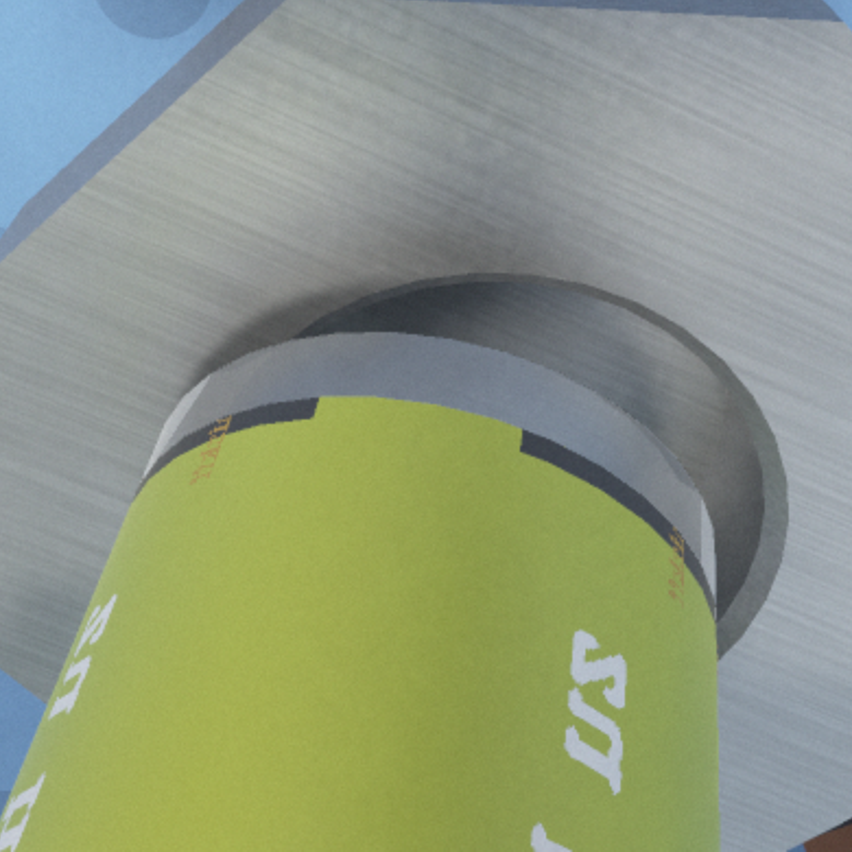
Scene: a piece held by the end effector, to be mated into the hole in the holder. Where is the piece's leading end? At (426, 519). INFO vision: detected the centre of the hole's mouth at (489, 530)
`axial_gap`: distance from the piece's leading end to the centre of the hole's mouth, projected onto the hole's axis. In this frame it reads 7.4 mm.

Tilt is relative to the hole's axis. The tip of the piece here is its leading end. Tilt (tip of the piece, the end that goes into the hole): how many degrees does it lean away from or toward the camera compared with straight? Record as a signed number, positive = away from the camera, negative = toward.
-14°
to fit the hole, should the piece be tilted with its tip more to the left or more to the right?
left
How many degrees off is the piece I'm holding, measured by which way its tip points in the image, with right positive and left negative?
9°
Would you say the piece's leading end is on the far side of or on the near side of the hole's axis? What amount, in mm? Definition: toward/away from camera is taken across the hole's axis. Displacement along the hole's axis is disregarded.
near side, 7.3 mm
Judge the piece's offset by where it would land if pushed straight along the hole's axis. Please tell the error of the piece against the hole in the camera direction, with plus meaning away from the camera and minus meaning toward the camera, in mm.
-7.3 mm
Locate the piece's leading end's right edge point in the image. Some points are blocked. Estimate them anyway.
(691, 552)
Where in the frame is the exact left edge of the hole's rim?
(221, 530)
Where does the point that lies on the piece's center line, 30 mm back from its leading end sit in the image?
(368, 814)
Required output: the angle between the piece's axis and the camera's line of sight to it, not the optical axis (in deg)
53°
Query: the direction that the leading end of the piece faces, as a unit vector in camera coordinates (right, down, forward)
[0.20, -0.63, 0.75]
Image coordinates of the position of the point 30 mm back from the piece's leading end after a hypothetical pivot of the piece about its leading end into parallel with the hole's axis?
(422, 764)
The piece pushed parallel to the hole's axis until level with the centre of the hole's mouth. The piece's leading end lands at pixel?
(427, 474)
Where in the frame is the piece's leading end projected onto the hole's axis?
(492, 577)
